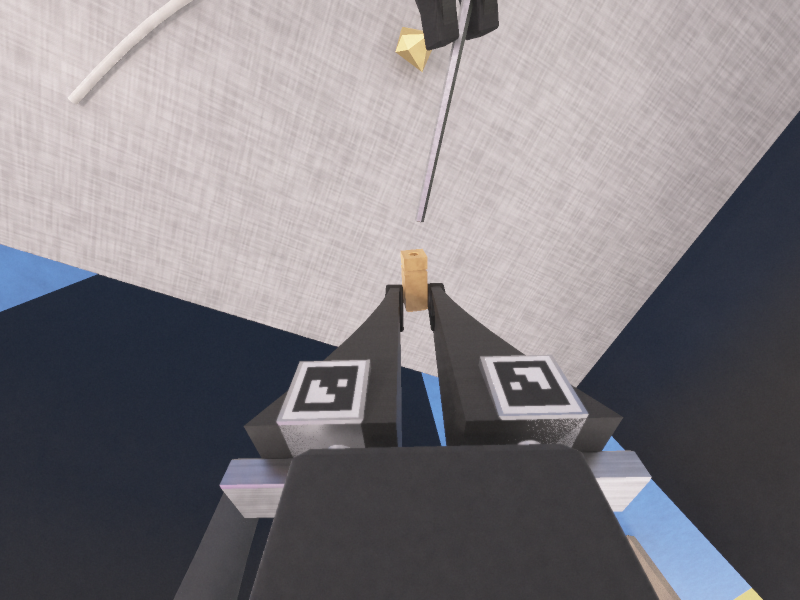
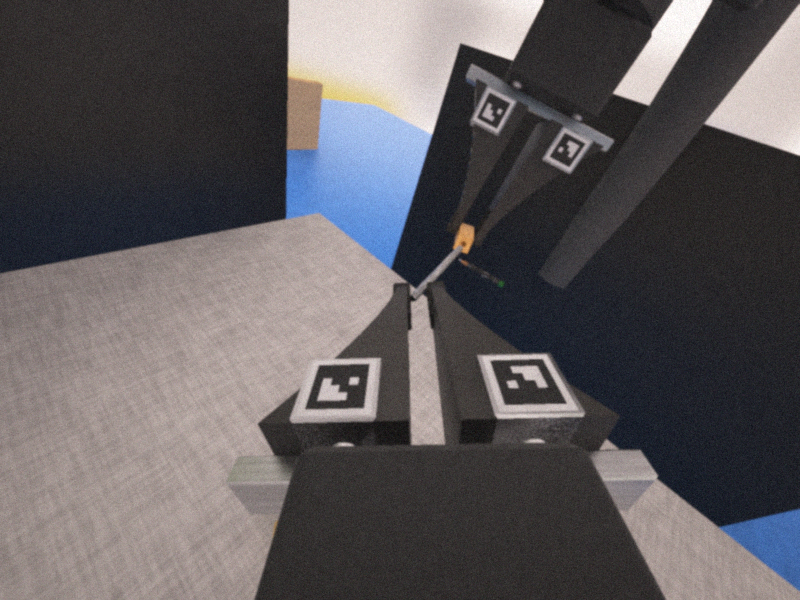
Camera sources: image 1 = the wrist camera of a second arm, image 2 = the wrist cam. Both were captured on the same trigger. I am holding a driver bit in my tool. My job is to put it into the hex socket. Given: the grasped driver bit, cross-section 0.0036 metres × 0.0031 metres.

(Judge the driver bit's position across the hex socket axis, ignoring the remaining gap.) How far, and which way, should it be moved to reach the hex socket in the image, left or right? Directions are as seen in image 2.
1 mm right
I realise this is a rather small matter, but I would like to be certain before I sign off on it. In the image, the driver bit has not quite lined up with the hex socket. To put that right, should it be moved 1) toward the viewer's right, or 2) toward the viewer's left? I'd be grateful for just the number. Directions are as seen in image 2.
1
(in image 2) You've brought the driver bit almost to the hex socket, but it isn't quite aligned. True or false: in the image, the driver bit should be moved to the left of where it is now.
False
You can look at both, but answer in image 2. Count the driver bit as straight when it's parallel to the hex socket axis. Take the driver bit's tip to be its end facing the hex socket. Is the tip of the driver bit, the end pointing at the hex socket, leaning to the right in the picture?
Yes
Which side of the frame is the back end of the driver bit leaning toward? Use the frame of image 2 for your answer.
Left
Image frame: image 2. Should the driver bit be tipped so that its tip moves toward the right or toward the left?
Its tip should move toward the left.
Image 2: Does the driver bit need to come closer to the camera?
No.
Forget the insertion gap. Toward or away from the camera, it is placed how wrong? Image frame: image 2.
Too much toward the camera
